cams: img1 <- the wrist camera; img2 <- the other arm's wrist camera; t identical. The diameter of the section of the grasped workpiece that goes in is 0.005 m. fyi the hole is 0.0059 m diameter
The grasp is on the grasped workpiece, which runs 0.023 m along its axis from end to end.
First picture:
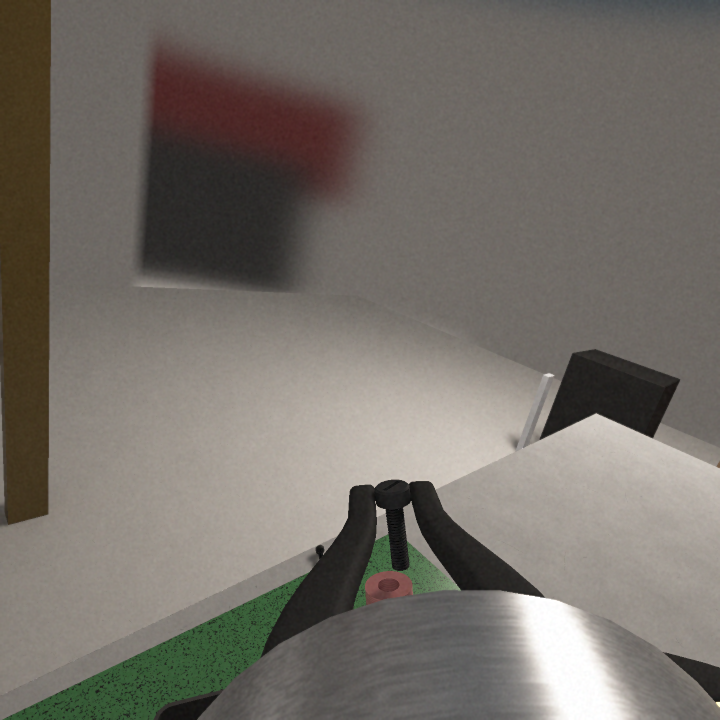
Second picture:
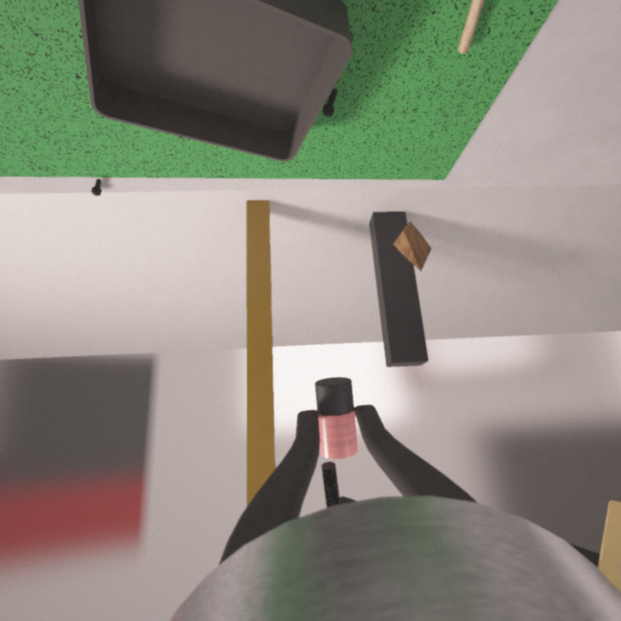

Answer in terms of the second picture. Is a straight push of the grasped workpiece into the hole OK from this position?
No. Swing the grasped workpiece's back end 2° towards the camera, pivoting on its leading end. Shift the grasped workpiece 4 mm right and 1 mm away from the camera. Then slide it straight in.
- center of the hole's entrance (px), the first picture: [388, 584]
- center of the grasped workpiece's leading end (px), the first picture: [400, 566]
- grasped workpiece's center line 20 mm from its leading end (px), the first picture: [392, 496]
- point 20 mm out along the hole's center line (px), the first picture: [384, 513]
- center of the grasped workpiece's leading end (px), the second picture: [328, 464]
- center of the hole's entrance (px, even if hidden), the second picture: [339, 450]
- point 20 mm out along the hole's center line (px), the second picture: [344, 509]
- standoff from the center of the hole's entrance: 4 mm
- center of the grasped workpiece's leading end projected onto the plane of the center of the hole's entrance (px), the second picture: [327, 453]
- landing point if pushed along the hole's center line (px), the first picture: [401, 579]

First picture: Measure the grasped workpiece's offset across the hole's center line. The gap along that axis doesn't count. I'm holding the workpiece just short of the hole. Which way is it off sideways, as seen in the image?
Right.

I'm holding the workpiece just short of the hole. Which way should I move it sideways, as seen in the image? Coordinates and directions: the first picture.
Left.
